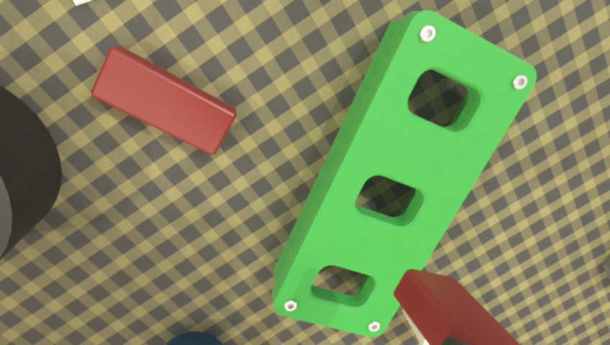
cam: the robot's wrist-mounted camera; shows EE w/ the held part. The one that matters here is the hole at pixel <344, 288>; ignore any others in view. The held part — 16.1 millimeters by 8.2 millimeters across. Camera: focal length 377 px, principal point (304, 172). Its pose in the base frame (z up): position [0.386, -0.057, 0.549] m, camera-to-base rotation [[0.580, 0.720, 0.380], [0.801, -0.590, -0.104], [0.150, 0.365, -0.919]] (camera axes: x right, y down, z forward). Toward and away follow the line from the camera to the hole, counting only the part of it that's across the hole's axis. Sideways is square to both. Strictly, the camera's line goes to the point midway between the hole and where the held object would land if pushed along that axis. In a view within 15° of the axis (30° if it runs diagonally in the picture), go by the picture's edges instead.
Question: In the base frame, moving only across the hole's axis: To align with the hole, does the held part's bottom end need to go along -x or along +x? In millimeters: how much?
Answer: +x, 16.6 mm
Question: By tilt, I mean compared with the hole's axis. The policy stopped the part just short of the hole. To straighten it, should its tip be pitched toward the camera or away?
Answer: Its tip should be pitched away from the camera.
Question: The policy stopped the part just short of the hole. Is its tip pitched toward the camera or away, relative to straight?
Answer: Its tip is pitched toward the camera.
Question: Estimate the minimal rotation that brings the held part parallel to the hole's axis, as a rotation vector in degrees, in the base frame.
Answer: [5, -8, 0]
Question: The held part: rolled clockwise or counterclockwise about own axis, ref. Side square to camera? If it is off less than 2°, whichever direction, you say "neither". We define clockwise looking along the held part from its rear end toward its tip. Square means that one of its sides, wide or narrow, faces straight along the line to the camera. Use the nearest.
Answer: Counterclockwise
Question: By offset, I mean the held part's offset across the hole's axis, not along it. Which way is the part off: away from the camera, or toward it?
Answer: toward
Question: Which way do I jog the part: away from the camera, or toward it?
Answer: away
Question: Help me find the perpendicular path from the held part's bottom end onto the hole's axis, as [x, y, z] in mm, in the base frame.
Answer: [16.6, -23.5, 0.0]
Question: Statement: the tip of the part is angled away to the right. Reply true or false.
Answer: false
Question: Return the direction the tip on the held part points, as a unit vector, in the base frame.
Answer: [-0.14, -0.09, -0.99]
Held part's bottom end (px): (422, 284)
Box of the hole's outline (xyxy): [311, 266, 376, 308]
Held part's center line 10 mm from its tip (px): (449, 315)
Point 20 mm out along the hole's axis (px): (360, 332)
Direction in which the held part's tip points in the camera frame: [-0.30, -0.41, 0.86]
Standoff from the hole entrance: 34.4 mm
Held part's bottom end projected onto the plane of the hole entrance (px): (375, 215)
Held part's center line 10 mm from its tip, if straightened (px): (443, 314)
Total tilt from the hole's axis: 10°
